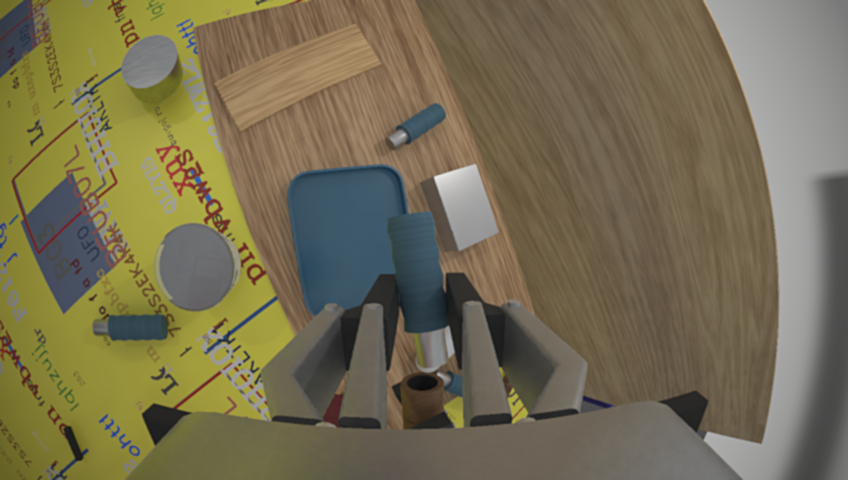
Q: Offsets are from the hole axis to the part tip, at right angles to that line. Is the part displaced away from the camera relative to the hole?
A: No

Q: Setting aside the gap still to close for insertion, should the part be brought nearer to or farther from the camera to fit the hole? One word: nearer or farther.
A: farther

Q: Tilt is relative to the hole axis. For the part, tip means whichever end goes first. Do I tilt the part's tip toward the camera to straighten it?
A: No.

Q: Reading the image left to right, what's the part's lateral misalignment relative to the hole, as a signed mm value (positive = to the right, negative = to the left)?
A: +6.2 mm

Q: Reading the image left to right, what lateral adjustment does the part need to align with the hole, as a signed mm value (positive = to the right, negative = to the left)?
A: -6.2 mm

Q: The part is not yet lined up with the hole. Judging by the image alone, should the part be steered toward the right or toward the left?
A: Toward the left

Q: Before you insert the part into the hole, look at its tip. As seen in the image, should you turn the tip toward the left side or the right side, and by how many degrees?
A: The left side, 8 degrees
